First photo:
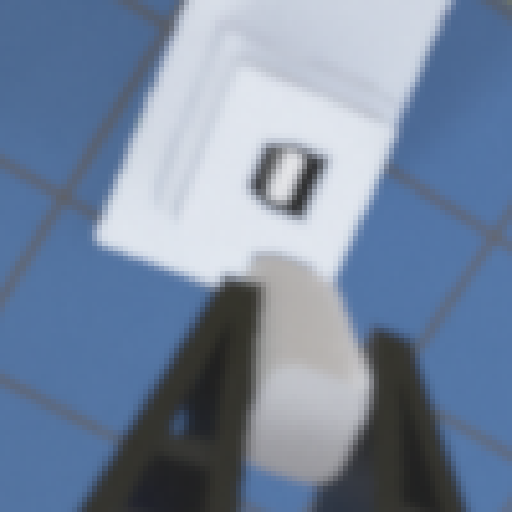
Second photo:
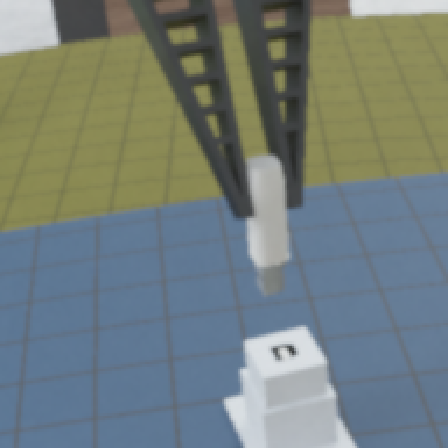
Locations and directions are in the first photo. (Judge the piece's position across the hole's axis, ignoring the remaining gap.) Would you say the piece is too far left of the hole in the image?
Yes
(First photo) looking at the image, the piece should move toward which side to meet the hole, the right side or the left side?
the right side
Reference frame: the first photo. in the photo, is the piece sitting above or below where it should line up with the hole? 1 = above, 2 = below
2
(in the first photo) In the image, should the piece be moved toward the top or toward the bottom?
Top
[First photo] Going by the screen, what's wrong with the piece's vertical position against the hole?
It's low
